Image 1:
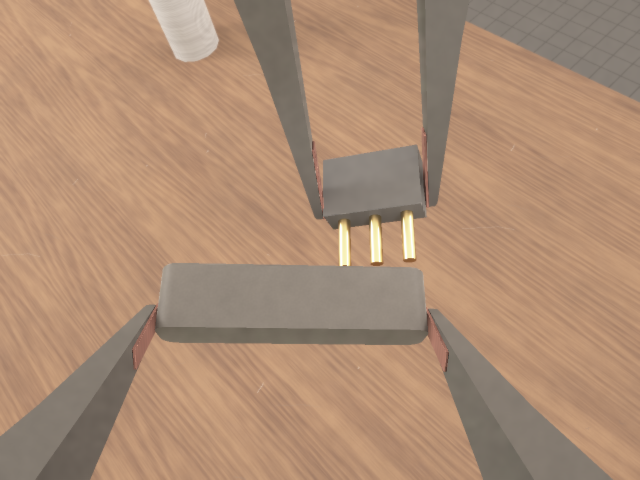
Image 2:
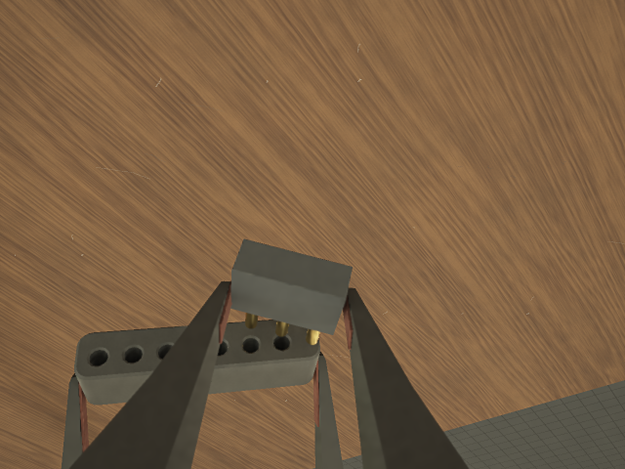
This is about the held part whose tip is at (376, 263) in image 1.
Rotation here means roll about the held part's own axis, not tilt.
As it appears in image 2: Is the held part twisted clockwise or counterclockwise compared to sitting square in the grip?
Clockwise
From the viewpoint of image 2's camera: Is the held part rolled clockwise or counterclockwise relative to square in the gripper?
Clockwise
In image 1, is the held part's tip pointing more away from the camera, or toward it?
Toward
